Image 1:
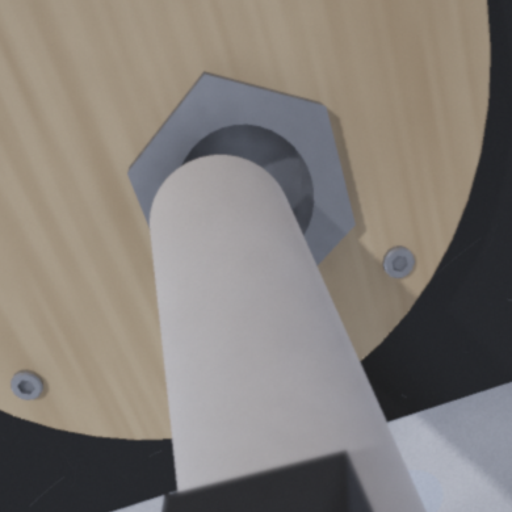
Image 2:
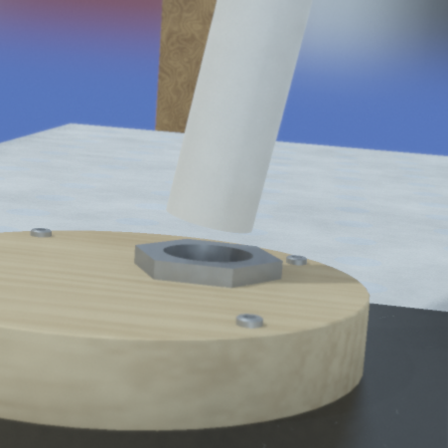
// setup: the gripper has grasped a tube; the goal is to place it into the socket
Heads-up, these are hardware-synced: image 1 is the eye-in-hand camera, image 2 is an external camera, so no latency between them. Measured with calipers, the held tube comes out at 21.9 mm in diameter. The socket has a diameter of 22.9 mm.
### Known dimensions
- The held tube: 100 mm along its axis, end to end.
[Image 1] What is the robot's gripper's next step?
Swing the tube's back end 3° to the left and 10° toward the top of the picture, pivoting on its tip. Shift the tube 4.5 mm to the right and 1.9 mm toward the top of the picture. Then guide it straight in.
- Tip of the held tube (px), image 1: [221, 227]
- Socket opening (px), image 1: [245, 200]
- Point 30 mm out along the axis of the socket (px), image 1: [261, 251]
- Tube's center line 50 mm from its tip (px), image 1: [274, 424]
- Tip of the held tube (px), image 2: [209, 219]
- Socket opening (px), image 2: [208, 252]
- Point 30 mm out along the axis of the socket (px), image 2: [216, 134]
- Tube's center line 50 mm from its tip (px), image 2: [260, 19]
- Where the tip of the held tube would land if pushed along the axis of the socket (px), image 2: [206, 256]
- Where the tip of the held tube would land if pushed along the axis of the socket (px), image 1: [219, 213]

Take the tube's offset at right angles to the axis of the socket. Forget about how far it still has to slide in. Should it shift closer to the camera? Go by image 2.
No
